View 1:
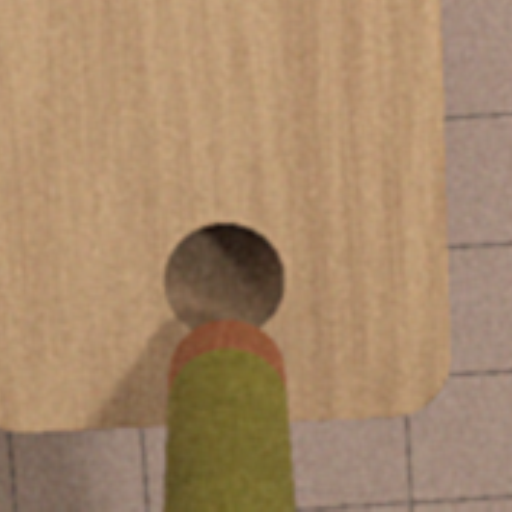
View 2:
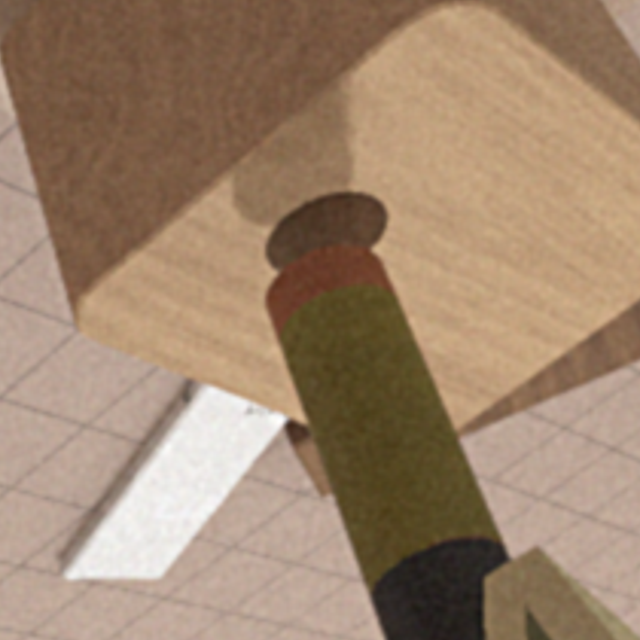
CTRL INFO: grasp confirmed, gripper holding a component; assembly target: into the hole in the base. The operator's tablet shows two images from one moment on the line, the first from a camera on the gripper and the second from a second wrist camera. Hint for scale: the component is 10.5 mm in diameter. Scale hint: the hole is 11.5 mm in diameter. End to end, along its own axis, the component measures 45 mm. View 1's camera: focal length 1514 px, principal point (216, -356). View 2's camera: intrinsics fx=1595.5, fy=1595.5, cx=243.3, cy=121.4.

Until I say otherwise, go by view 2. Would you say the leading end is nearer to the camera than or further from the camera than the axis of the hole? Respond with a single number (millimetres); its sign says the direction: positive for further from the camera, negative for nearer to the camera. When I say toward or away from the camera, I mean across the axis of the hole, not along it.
-4.1
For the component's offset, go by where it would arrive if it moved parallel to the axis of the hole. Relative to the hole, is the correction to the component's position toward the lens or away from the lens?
Away from the lens
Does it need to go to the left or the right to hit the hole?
right
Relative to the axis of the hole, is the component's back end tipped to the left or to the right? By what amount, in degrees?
left, 1°
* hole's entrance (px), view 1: (224, 280)
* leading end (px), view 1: (226, 371)
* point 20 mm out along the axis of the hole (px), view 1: (226, 407)
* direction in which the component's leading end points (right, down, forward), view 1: [-0.01, -0.14, 0.99]
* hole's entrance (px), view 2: (327, 235)
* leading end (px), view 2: (324, 284)
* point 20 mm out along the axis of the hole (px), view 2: (408, 422)
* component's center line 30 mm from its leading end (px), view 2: (450, 604)
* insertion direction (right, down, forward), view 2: [-0.29, -0.70, 0.65]
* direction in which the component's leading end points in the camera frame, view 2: [-0.26, -0.69, 0.68]
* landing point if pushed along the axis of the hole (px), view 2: (296, 218)
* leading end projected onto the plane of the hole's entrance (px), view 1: (226, 326)
